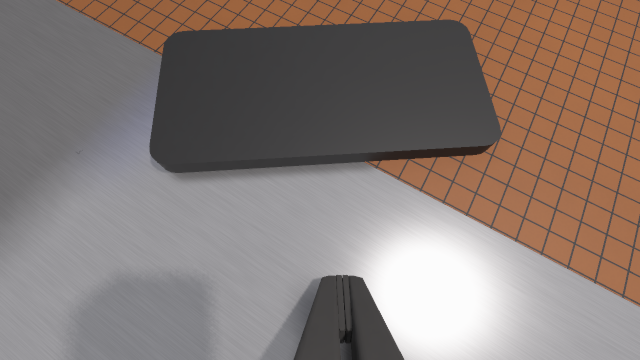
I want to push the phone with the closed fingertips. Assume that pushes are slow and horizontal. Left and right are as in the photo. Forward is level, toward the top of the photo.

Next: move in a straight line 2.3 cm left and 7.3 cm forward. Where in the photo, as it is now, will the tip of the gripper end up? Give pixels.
(284, 103)

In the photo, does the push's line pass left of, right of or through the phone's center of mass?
Left of it

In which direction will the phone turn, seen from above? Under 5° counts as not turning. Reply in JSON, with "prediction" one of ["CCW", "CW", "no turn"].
{"prediction": "CW"}
